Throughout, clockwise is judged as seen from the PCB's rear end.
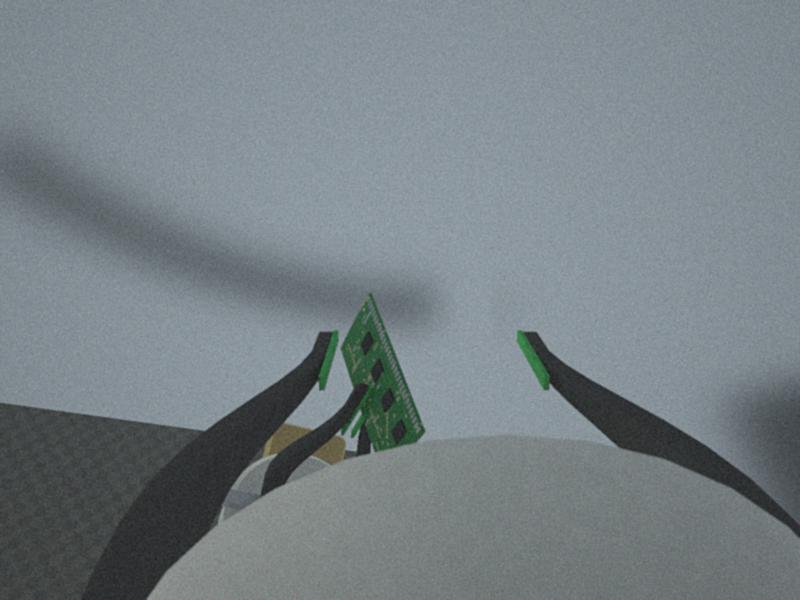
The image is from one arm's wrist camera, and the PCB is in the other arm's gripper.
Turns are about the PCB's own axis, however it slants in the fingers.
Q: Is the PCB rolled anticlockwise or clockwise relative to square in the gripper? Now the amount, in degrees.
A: clockwise, 23°
